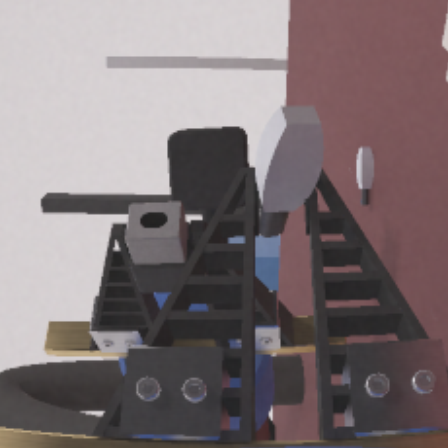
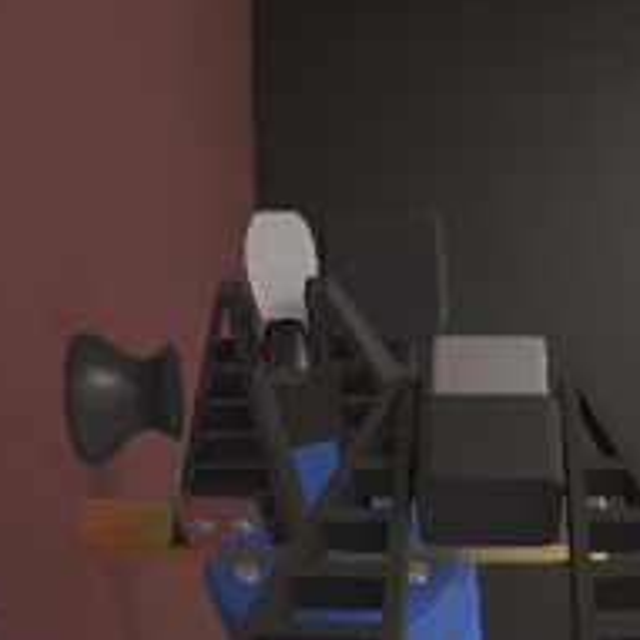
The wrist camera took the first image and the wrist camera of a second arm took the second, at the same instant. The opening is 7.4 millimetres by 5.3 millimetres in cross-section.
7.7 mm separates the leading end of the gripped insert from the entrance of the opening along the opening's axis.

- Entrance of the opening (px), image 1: (153, 219)
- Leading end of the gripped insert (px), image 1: (269, 230)
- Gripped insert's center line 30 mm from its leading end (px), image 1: (294, 138)
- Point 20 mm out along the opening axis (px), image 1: (138, 167)
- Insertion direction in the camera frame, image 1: [0.03, 0.68, 0.73]
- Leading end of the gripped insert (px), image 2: (288, 377)
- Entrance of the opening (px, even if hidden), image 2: (489, 366)
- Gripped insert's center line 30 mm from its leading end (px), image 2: (277, 246)
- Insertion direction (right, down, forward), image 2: [0.00, 0.77, -0.64]
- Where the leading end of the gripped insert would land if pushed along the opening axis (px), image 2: (282, 416)
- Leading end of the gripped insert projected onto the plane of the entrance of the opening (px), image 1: (270, 249)

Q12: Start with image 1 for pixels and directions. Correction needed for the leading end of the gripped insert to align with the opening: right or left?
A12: Left

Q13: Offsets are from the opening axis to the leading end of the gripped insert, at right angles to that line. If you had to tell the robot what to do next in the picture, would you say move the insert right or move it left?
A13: I'd say move it left.

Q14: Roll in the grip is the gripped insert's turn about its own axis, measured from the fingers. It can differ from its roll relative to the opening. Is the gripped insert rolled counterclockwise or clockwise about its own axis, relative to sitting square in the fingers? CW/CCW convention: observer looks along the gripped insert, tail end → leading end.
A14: Counterclockwise

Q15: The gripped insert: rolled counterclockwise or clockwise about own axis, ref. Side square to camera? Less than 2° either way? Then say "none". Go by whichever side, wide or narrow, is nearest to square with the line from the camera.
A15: Counterclockwise

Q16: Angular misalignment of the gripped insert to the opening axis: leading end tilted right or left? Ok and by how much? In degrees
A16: Left, 11.3°

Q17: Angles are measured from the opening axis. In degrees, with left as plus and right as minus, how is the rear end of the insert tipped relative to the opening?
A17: -11.3°

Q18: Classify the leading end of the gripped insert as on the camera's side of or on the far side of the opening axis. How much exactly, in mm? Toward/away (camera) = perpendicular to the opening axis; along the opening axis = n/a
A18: Camera's side, 16.0 mm

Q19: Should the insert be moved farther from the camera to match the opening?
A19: Yes

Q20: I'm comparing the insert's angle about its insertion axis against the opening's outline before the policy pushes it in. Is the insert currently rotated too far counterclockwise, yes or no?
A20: Yes.

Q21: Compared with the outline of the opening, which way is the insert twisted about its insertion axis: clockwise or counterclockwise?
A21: It's twisted counterclockwise.
